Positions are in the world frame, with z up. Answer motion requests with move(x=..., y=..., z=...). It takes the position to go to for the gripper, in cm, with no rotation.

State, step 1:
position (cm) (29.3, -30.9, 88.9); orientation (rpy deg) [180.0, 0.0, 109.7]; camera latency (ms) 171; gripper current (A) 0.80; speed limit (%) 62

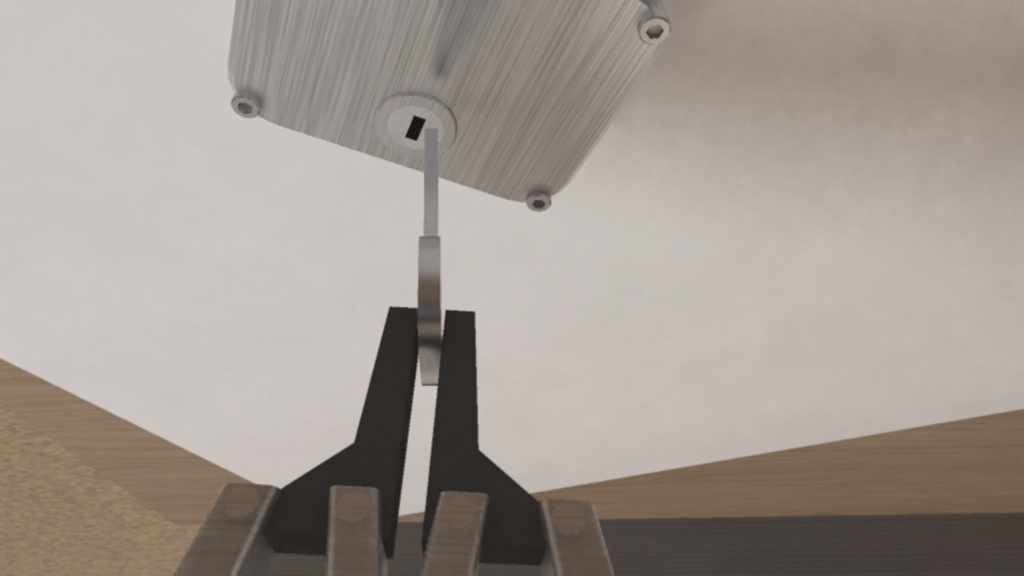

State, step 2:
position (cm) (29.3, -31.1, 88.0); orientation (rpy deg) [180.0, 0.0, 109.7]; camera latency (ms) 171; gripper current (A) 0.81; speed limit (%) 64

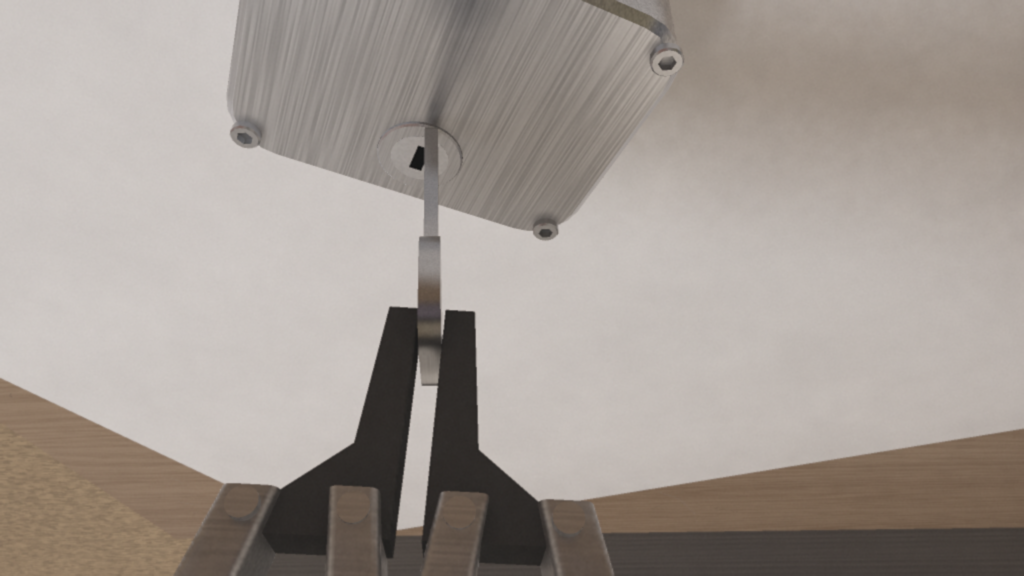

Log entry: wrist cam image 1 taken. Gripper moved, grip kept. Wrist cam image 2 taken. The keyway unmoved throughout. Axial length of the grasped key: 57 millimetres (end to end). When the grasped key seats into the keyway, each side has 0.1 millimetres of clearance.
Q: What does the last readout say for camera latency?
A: 171 ms
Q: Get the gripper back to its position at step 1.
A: move(x=29.3, y=-30.9, z=88.9)
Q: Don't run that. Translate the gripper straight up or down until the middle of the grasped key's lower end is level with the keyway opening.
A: move(x=29.3, y=-31.1, z=88.0)
